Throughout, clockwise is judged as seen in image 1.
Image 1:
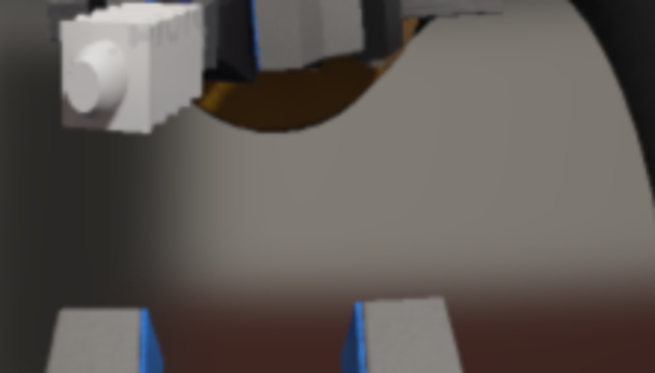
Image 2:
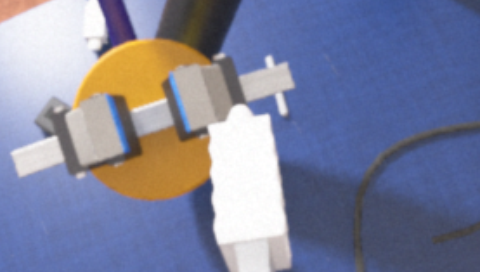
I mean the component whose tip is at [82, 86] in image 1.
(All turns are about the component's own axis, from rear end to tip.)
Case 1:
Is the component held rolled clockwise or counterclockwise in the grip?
clockwise
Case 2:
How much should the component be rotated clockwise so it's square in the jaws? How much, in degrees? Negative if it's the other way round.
-6
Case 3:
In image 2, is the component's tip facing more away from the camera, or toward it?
away
